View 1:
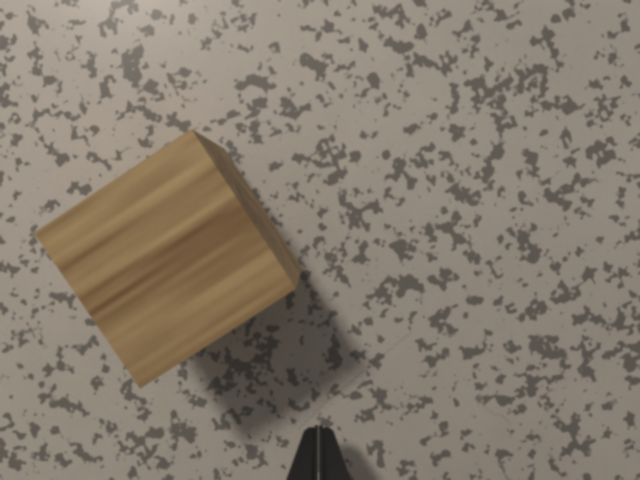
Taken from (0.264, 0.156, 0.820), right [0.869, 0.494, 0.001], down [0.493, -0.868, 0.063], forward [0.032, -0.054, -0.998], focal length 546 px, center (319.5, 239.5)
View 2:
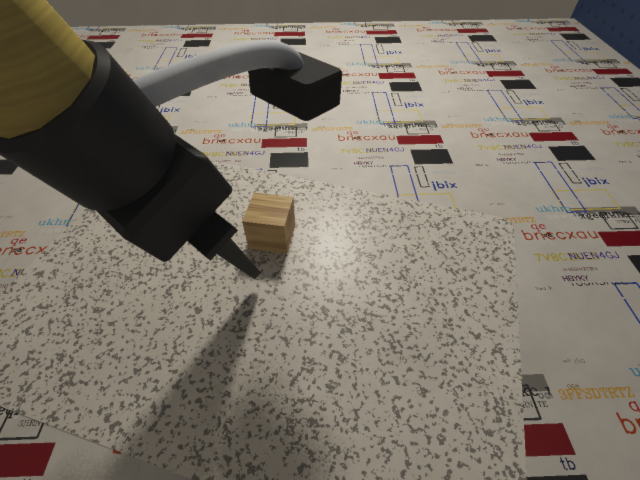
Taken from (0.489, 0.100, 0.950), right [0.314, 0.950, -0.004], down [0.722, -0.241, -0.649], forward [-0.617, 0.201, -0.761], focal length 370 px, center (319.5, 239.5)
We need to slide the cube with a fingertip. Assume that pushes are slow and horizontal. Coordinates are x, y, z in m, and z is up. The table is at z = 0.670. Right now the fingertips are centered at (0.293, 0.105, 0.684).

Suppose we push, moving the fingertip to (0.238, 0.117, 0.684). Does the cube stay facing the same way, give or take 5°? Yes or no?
No
